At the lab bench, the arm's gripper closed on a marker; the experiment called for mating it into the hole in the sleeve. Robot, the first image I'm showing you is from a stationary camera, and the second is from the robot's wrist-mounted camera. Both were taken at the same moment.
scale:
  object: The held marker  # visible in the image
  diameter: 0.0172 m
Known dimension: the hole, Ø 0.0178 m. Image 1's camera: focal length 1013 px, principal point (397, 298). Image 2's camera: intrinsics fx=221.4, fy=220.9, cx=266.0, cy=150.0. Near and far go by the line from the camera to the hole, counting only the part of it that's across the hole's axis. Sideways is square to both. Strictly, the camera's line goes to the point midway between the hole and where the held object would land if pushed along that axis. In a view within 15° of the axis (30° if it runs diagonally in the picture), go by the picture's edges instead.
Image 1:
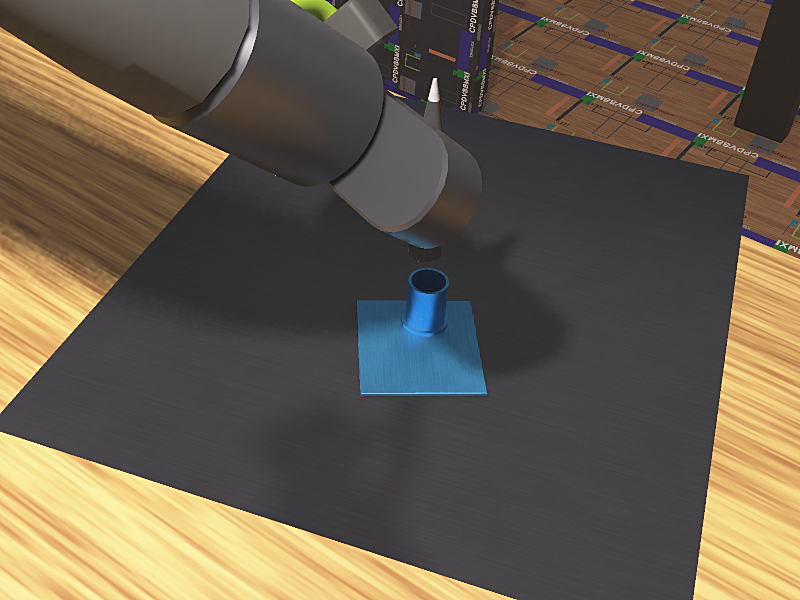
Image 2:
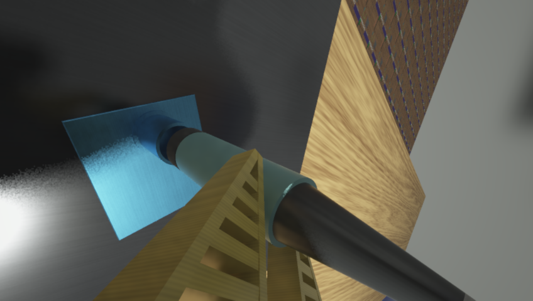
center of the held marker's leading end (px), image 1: (425, 252)
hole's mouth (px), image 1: (428, 280)
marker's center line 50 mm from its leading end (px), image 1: (430, 168)
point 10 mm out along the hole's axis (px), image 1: (430, 265)
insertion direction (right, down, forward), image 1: [-0.06, 0.76, 0.65]
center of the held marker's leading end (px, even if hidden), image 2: (187, 147)
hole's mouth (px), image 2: (179, 144)
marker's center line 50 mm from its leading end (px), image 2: (273, 199)
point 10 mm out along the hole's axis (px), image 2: (189, 149)
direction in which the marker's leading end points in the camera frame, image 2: [-0.68, -0.27, 0.68]
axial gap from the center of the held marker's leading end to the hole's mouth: 15.3 mm
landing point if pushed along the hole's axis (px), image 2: (171, 139)
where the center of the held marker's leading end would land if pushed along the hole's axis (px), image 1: (422, 276)

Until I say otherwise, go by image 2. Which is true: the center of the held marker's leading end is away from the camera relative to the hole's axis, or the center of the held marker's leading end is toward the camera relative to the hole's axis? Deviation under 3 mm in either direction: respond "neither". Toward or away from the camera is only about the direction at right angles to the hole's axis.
toward

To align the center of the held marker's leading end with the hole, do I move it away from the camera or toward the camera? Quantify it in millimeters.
away, 4.3 mm

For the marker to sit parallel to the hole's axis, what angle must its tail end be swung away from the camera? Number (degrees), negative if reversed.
1

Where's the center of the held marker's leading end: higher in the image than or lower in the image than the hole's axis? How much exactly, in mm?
higher, 0.4 mm

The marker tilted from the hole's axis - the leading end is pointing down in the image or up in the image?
up

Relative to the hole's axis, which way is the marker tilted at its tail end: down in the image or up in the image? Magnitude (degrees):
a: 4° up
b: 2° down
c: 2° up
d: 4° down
b

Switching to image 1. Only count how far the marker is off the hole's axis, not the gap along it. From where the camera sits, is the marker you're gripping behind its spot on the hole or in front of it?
Behind

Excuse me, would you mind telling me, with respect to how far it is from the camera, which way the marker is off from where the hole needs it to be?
Too far from the camera
